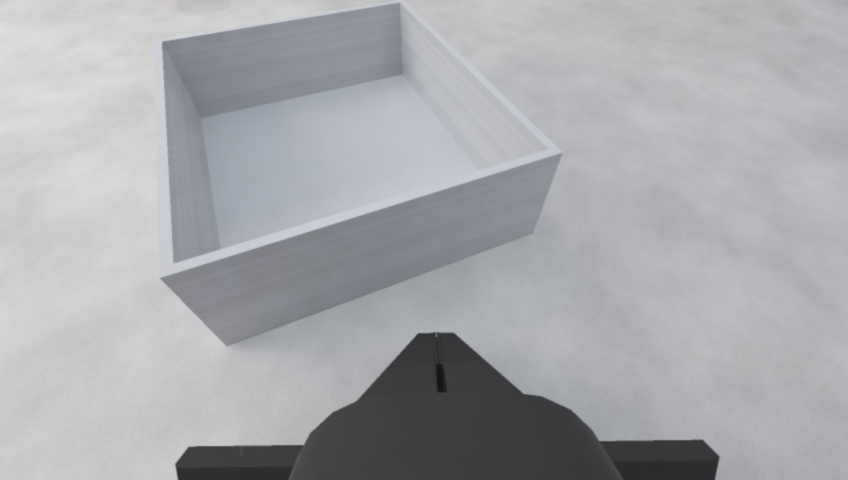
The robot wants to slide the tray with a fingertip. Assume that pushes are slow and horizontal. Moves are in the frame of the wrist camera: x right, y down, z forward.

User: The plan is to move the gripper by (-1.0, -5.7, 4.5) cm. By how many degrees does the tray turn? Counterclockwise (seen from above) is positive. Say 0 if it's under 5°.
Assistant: 8

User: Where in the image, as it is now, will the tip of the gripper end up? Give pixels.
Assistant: (413, 212)

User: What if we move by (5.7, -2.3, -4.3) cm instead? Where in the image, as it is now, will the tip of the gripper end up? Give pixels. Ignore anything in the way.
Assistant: (650, 315)
